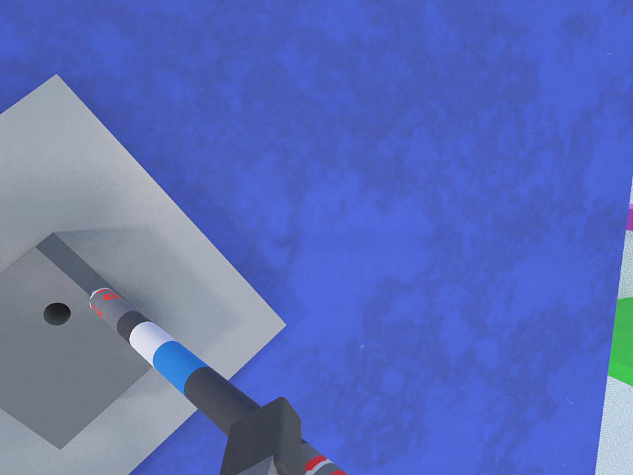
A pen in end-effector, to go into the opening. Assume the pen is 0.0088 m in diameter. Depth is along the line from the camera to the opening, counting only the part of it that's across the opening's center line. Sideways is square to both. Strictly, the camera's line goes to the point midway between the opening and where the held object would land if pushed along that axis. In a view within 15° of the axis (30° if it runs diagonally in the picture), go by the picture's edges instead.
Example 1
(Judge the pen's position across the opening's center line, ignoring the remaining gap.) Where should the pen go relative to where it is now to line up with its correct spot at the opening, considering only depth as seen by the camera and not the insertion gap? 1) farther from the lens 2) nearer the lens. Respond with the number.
1
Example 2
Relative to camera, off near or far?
Near
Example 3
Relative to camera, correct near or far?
Far
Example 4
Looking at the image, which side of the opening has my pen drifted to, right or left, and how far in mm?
Right, 8 mm
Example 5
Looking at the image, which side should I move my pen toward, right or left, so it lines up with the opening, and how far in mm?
Left, 8 mm
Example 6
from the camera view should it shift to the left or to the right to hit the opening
to the left
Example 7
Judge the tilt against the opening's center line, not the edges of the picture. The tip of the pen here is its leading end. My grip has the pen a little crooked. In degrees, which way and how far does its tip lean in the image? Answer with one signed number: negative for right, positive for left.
21°
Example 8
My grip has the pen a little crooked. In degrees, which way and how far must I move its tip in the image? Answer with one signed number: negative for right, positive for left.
-21°
